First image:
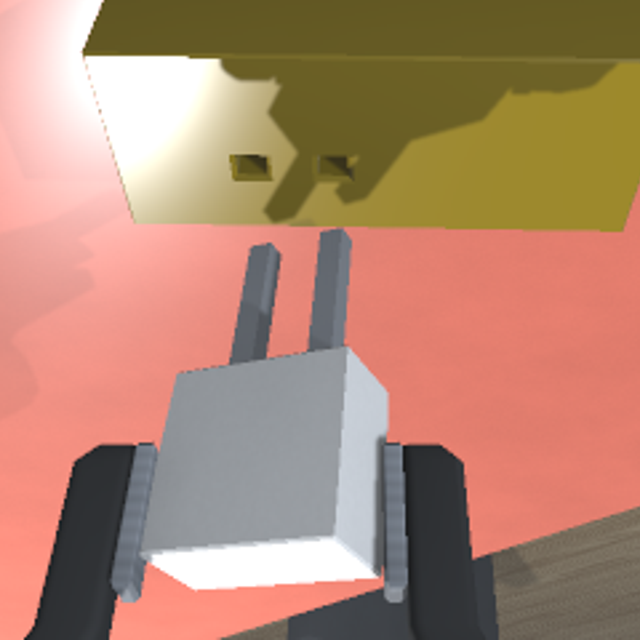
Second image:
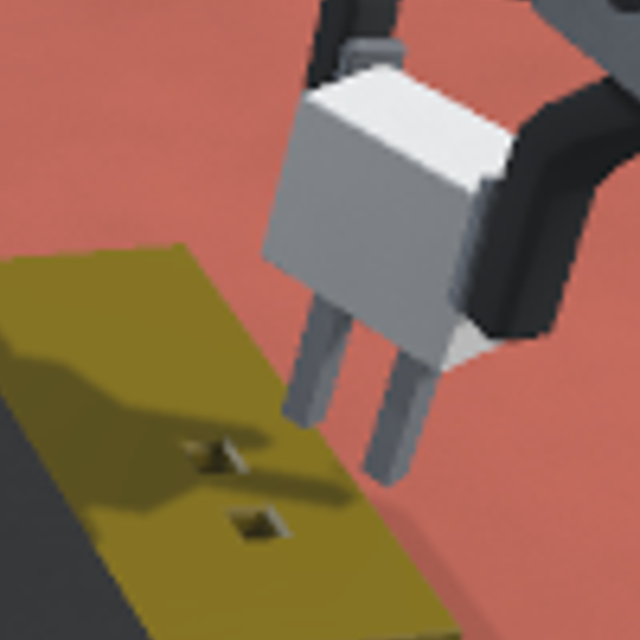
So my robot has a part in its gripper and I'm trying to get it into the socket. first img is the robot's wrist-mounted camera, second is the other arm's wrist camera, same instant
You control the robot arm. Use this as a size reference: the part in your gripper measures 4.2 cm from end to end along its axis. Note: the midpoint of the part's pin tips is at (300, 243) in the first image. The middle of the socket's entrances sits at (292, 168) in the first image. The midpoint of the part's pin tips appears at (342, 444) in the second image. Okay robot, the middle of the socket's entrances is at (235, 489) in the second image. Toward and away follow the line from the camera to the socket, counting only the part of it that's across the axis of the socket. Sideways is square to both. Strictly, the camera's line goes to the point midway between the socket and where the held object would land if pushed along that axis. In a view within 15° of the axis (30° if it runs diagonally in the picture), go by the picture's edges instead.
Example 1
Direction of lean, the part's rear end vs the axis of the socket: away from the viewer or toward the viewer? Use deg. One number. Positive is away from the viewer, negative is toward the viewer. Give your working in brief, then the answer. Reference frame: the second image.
If it were straight, the part would be seen about 55° from end-on
It's seen about 53° from end-on
Its rear end leans 55 - 53 = 2° toward the viewer, so its tip points away from the viewer
Final answer: -2
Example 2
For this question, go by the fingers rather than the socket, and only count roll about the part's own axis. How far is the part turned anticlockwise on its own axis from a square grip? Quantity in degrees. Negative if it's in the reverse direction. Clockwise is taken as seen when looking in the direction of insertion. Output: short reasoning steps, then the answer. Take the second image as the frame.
Across its tip, its midline runs from (291, 408) to (396, 482)
Square in the fingers, that would run from (314, 402) to (372, 489)
So it's rolled about 24° anticlockwise
Final answer: +24
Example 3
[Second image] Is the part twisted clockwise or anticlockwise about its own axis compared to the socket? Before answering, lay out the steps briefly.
Across its tip, its midline runs from (291, 408) to (396, 482)
Matched to the socket, that would run from (313, 402) to (372, 489)
So it's rolled about 24° anticlockwise
Final answer: anticlockwise
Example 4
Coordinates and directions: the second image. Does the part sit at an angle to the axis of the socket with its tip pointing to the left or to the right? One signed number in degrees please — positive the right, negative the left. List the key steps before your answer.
Tip at (342, 444)
30 mm back along its center line: (408, 225)
If it were straight, that would be at (403, 220)
The difference has a component of 5.4 px to the right
At about 9.95 px/mm, that's 5.4 / 9.95 = 0.5 mm
Its rear end leans asin(0.5 / 30) = 1° that way, so its tip points to the left
Final answer: -1
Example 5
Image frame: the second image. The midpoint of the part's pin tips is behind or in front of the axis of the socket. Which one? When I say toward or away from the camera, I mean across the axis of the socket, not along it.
behind
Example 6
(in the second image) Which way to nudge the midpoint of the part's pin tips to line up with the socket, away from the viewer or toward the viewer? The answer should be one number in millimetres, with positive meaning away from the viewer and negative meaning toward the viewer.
-7.5
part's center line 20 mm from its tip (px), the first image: (283, 374)
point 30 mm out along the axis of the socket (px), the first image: (270, 373)
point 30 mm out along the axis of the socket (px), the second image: (288, 267)
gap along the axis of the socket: 4.2 mm
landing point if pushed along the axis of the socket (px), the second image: (334, 473)
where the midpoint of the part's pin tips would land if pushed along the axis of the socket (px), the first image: (302, 219)
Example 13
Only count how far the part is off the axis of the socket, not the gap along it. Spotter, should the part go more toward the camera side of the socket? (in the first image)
Yes
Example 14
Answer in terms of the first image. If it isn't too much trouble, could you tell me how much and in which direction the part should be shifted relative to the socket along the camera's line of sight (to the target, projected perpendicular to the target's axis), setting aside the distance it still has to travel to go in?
12.4 mm toward the camera
